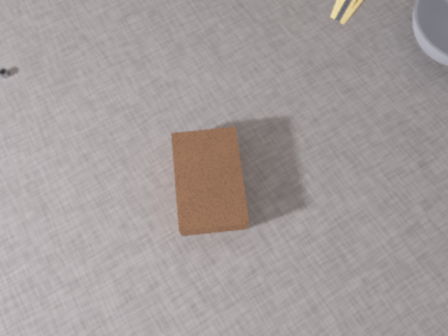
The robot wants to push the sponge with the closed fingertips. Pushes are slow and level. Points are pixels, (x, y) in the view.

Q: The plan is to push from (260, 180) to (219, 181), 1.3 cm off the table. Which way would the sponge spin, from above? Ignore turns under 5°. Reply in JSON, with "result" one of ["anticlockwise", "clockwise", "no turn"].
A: {"result": "no turn"}

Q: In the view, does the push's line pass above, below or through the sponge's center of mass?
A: Through it

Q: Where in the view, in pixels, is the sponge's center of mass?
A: (208, 181)

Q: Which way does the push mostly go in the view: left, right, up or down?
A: left
